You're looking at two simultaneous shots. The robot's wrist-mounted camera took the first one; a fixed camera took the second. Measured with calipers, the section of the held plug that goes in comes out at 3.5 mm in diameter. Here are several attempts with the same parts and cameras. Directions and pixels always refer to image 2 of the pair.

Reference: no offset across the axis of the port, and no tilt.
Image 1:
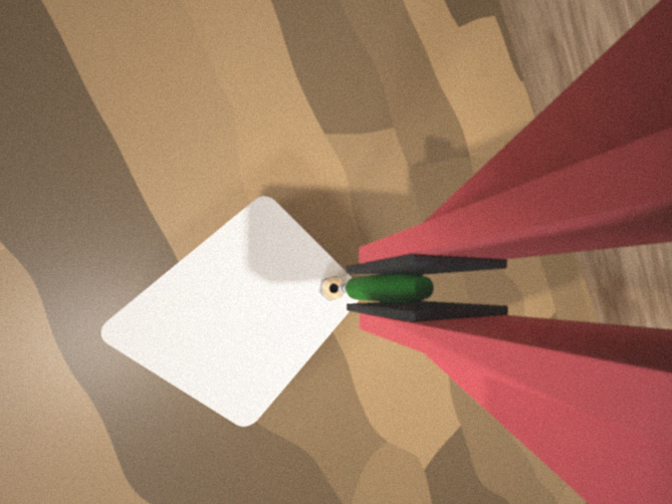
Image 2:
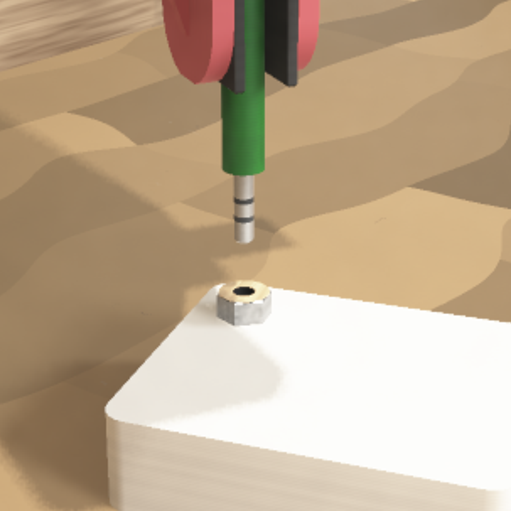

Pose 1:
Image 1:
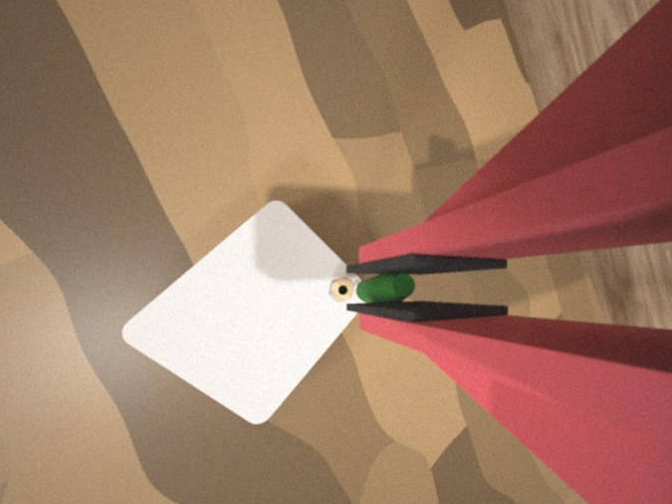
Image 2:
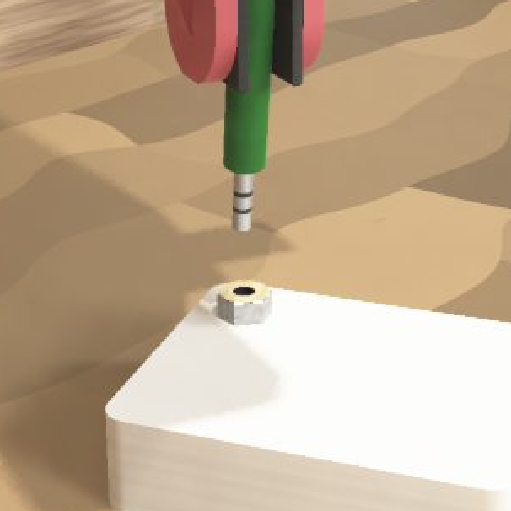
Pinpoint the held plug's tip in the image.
[241, 228]

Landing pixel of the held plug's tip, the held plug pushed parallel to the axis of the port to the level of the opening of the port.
[241, 284]
